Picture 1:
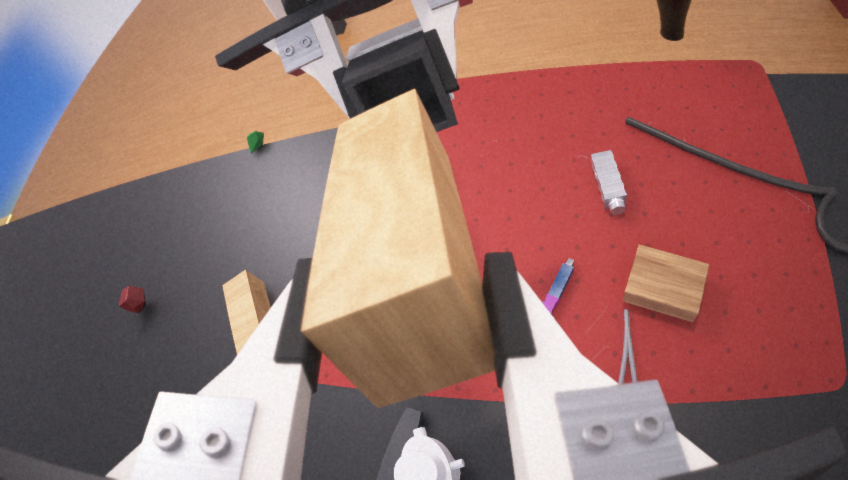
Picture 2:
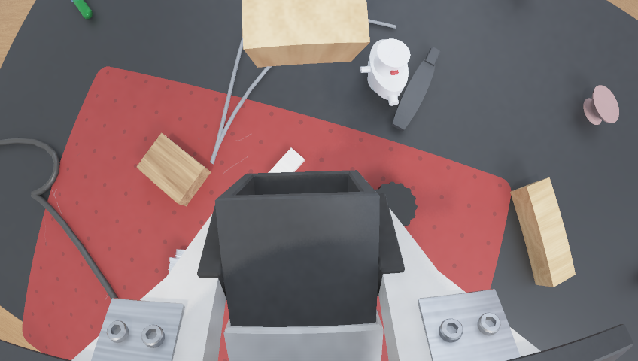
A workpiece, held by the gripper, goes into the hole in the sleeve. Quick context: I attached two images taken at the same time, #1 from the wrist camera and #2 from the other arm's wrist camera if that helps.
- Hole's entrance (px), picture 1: [401, 103]
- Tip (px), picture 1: [394, 140]
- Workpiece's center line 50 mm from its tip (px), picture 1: [400, 236]
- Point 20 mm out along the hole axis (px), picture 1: [401, 124]
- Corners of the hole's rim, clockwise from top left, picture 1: [353, 86], [421, 58], [447, 120], [383, 145]
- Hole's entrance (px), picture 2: [299, 181]
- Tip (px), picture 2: [305, 55]
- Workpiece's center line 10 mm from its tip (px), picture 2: [303, 16]
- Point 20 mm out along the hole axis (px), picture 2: [296, 98]
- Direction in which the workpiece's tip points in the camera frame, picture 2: [0.06, 0.98, 0.18]
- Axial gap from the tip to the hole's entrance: 30.2 mm
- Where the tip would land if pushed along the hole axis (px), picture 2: [309, 181]
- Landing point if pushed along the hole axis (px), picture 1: [395, 105]
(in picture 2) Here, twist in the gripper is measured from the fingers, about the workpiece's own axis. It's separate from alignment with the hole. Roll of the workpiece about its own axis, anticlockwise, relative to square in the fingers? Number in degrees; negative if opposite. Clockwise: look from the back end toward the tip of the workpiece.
23
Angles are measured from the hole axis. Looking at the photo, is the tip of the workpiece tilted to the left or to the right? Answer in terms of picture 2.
To the right.
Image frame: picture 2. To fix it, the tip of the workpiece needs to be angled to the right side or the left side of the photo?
It needs to be angled to the left side.
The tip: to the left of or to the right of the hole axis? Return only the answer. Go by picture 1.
Left
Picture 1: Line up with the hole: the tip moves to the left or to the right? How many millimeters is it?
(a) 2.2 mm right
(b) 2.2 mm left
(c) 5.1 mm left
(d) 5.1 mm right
a
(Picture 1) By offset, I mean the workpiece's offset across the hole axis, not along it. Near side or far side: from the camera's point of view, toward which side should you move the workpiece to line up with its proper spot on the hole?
Near side
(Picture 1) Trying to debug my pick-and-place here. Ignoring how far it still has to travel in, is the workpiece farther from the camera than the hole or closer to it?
Farther
